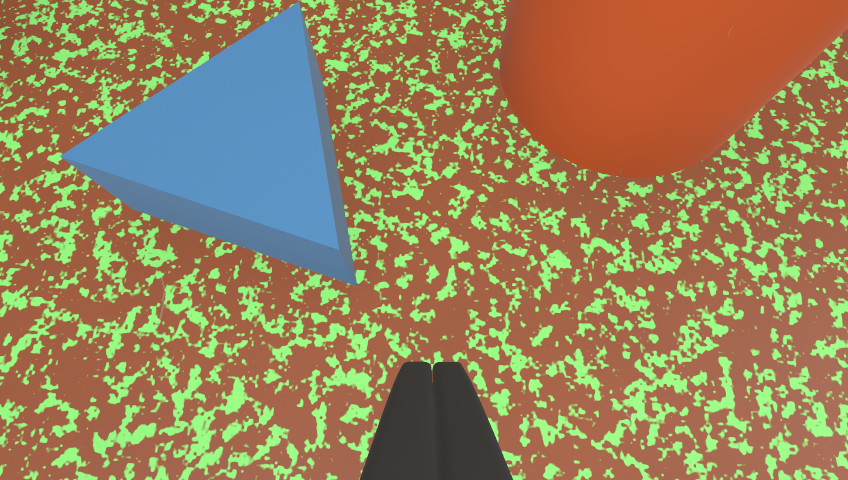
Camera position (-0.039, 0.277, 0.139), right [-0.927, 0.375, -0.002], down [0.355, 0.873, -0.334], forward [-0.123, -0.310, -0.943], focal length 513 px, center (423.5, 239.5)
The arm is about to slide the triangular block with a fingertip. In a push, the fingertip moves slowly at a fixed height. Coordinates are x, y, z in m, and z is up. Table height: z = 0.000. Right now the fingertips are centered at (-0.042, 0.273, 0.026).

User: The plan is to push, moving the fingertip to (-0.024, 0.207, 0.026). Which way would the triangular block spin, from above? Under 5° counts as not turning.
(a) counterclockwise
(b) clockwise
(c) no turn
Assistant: a

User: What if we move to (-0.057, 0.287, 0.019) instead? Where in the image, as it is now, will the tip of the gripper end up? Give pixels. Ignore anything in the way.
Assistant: (520, 433)

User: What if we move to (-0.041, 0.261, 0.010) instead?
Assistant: (411, 354)

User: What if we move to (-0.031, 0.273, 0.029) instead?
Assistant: (386, 417)
